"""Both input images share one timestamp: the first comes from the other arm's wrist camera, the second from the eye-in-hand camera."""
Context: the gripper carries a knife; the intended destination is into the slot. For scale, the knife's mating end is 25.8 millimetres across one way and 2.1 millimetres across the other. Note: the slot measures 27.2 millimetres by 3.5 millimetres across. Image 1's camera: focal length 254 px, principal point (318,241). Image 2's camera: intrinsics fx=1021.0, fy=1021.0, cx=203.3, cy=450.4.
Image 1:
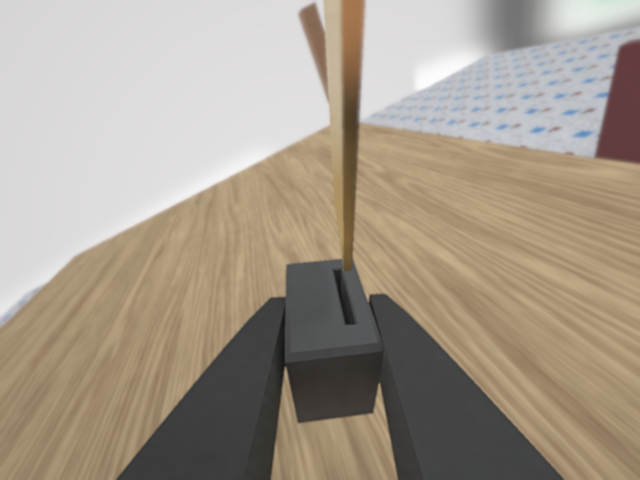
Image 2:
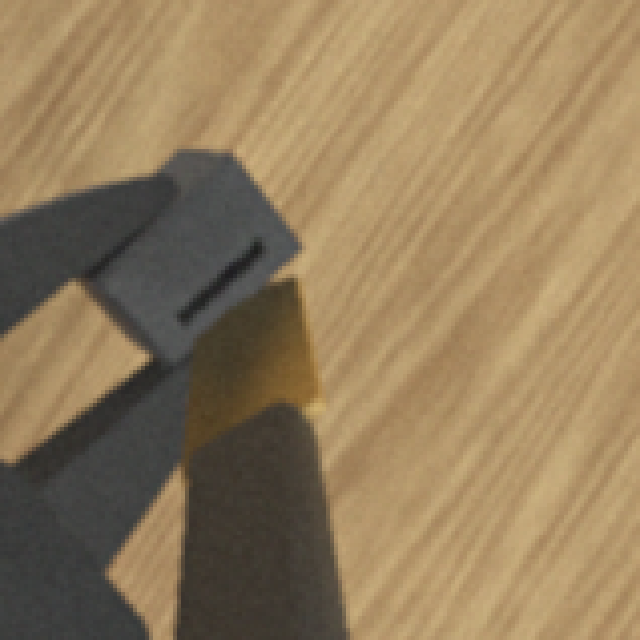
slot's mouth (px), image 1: (343,292)
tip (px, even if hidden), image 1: (342,245)
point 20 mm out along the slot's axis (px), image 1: (344,248)
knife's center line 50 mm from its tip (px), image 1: (339,56)
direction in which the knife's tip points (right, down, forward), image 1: [0.09, 0.56, 0.83]
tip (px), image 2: (246,300)
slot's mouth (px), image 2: (221,283)
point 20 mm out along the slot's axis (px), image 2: (251,295)
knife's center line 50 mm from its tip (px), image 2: (250,392)
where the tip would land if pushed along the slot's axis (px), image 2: (213,285)
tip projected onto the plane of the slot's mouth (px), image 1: (341,297)
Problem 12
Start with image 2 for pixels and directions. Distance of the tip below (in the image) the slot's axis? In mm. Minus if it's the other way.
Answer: 1.3
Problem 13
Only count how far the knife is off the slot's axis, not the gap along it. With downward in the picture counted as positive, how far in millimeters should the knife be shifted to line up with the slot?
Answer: -1.3 mm
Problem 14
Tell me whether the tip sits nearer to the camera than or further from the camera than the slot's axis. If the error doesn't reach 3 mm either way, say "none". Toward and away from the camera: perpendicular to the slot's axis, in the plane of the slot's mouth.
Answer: none
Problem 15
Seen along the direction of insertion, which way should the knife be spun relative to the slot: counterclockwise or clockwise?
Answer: It should be spun counterclockwise.
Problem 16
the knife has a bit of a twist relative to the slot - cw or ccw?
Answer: cw
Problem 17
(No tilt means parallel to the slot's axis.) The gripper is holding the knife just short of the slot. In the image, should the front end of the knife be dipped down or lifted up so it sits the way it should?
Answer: down
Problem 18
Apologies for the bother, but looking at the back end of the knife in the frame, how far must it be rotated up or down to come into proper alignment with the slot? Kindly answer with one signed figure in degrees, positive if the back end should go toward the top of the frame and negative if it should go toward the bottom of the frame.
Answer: +16.5°
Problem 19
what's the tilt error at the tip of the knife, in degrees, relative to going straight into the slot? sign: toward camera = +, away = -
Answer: -14.4°
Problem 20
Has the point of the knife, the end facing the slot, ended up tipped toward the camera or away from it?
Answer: Away from it
